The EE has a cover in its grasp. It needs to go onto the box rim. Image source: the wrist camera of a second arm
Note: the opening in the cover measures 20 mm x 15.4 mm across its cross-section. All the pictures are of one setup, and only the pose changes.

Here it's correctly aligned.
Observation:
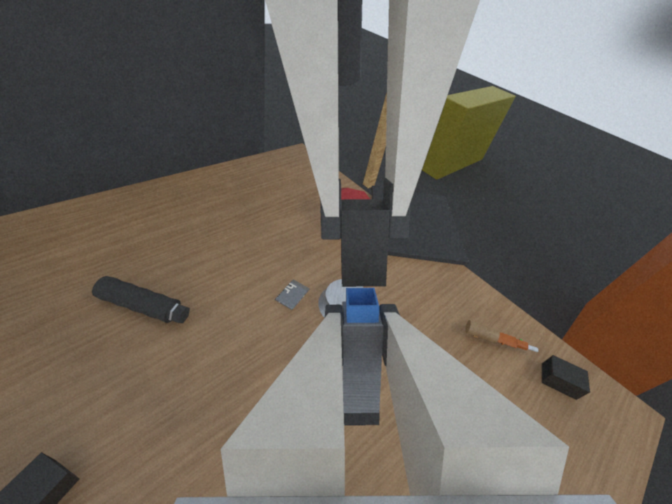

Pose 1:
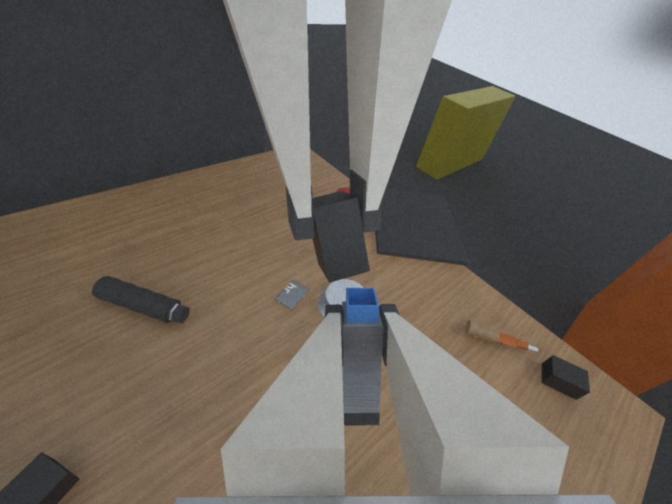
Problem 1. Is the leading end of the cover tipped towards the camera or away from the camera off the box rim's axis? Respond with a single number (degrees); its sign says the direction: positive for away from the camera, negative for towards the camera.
+1
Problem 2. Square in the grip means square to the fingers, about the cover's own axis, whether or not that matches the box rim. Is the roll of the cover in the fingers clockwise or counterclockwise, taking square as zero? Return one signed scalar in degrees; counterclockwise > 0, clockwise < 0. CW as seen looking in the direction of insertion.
0
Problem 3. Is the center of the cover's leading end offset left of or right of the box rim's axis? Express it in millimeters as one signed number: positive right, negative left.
-9
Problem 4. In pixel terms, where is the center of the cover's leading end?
(342, 268)
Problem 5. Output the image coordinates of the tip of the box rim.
(361, 296)
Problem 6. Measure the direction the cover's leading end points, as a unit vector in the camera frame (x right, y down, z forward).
[0.19, 0.92, 0.34]

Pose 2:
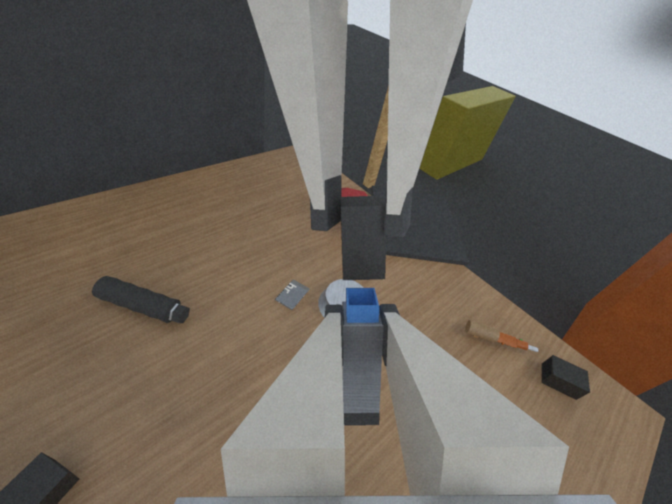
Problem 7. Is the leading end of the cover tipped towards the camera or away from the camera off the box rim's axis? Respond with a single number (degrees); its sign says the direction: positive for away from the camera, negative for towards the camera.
0
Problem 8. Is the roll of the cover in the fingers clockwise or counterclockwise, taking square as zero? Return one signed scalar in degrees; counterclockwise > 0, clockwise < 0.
+19
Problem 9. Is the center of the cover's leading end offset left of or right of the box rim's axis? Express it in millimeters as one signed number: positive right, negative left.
0
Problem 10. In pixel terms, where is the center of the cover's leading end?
(362, 269)
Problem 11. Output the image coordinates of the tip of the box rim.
(361, 296)
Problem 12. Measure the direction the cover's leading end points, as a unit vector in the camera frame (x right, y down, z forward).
[0.03, 0.94, 0.34]

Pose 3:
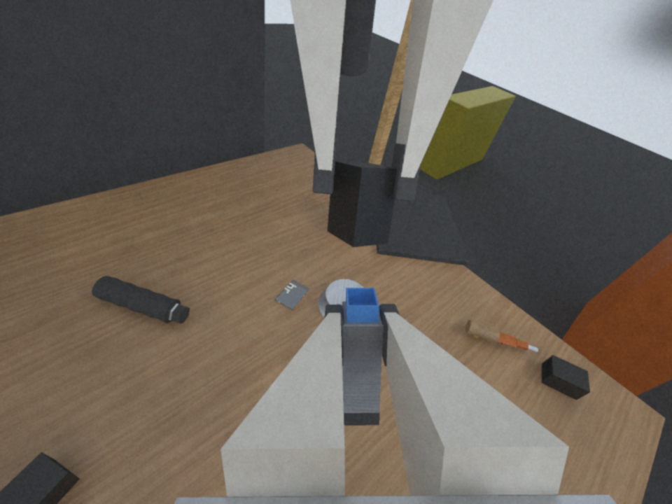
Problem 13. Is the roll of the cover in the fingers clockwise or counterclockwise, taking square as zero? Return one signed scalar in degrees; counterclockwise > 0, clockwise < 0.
+30
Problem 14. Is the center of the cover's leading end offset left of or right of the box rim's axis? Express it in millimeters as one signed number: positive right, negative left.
-3
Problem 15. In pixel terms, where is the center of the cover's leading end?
(356, 237)
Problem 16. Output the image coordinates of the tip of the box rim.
(361, 296)
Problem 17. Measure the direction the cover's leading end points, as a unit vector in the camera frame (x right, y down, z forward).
[-0.09, 0.94, 0.34]

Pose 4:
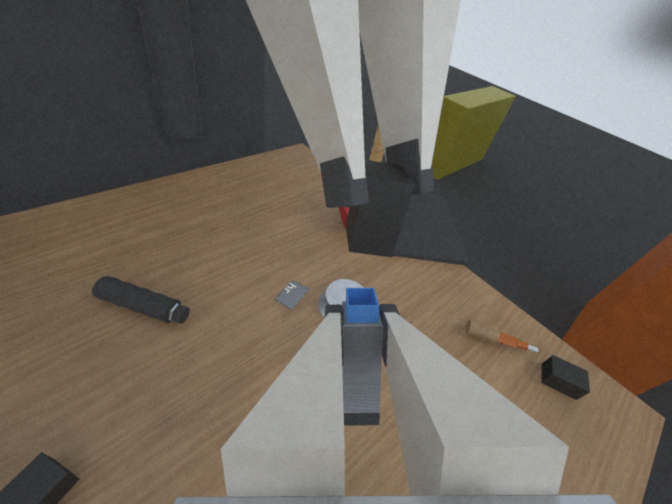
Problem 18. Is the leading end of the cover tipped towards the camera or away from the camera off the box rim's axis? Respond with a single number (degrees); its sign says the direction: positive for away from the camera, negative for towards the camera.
+11
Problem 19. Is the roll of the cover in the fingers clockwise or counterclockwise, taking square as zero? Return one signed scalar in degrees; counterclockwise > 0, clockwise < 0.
-30
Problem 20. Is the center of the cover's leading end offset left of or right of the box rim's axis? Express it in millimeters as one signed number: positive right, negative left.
+2
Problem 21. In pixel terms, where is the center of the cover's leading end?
(367, 241)
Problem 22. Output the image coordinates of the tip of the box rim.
(361, 296)
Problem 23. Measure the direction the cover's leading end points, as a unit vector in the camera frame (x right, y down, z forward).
[-0.17, 0.84, 0.51]

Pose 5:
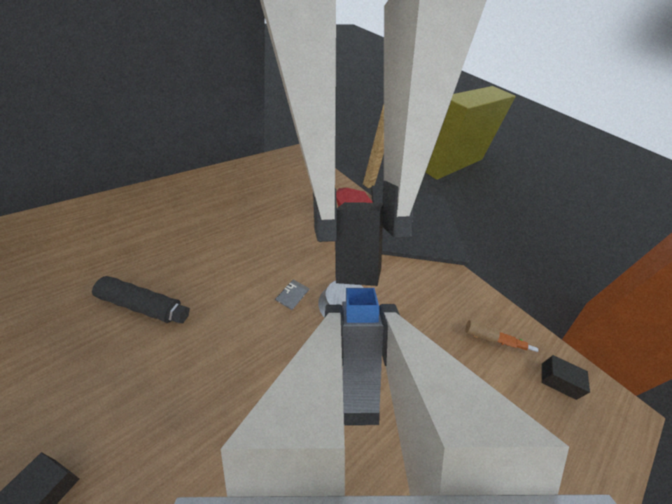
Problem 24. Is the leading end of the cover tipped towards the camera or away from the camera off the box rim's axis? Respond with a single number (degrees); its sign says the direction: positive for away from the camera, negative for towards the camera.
-3
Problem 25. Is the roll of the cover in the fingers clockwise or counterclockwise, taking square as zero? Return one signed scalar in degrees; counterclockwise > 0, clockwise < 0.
-19
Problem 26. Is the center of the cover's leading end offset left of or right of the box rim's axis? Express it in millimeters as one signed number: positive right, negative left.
-1
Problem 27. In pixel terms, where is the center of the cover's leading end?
(359, 275)
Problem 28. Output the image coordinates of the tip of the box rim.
(361, 296)
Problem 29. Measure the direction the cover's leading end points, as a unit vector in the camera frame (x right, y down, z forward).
[0.01, 0.96, 0.29]

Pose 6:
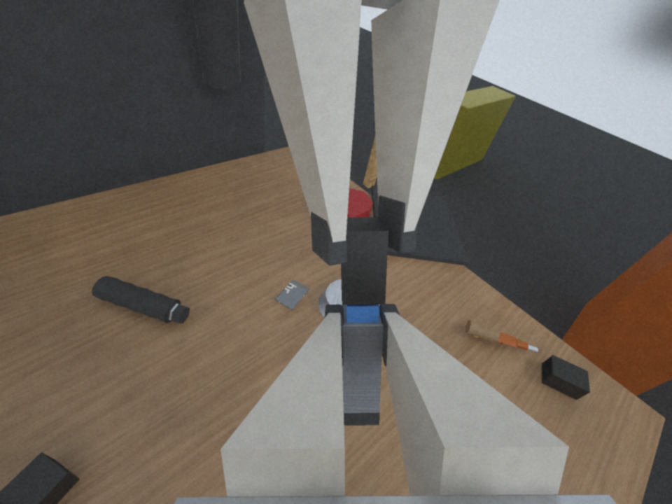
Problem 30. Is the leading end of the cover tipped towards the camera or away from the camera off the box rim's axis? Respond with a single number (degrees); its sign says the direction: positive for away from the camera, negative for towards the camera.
0
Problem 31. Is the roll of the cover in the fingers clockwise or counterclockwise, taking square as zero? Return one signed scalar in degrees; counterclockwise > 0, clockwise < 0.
-24
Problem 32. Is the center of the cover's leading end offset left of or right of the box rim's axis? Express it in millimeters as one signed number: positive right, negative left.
0
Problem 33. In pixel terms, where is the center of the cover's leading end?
(361, 292)
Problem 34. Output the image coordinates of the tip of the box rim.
(361, 296)
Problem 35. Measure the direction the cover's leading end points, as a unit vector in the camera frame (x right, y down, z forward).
[0.01, 0.94, 0.34]

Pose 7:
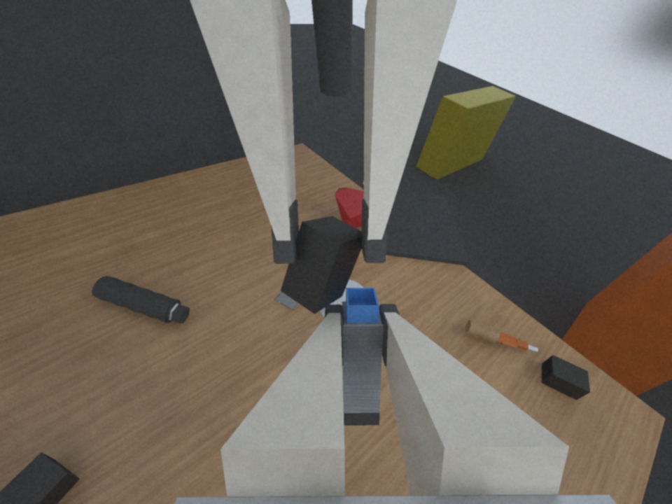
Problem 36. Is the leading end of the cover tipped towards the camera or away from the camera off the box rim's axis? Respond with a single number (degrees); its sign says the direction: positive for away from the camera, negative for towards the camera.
+4
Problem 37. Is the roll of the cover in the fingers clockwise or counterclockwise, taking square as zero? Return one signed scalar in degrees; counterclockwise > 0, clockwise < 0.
-32
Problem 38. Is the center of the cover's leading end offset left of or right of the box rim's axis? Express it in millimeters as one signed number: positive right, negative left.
-22
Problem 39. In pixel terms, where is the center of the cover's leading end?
(312, 294)
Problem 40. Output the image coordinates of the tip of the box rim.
(361, 296)
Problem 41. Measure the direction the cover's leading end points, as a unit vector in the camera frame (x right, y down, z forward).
[-0.32, 0.87, 0.38]
